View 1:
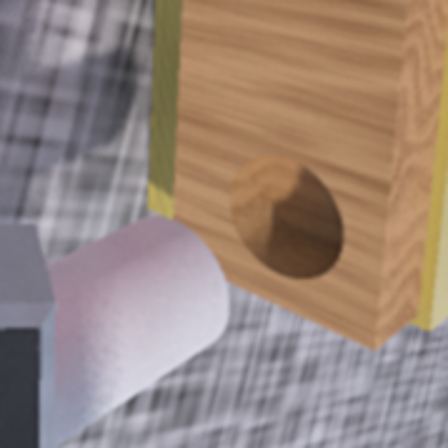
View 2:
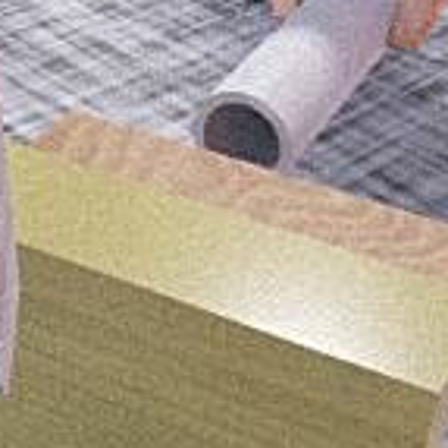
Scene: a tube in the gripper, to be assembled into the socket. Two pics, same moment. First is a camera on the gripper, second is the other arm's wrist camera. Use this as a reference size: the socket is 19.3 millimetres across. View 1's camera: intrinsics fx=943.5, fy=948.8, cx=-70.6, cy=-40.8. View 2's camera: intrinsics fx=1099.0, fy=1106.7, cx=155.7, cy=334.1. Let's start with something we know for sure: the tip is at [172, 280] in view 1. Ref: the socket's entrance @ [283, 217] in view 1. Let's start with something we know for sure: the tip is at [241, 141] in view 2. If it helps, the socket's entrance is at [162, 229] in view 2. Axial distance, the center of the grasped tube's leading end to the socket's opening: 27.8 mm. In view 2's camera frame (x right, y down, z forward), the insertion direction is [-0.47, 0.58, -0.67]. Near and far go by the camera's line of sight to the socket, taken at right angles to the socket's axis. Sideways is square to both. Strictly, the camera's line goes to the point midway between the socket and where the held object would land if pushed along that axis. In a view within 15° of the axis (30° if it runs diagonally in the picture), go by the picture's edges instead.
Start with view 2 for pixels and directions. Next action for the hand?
It's lined up and straight, so guide it straight in.
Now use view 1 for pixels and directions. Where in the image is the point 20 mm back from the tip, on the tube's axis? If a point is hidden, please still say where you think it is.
[71, 338]
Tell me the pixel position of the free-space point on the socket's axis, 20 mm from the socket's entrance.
[206, 261]
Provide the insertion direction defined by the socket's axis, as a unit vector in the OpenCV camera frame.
[0.77, -0.14, 0.62]
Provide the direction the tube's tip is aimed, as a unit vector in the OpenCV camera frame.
[0.77, -0.14, 0.62]
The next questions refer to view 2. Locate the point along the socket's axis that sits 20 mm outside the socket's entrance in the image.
[220, 164]
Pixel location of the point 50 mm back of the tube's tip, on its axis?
[348, 22]
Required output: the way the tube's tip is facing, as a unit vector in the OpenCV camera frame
[-0.47, 0.58, -0.67]
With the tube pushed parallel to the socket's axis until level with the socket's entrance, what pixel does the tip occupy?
[161, 229]
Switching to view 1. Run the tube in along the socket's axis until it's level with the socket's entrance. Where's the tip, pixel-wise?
[283, 217]
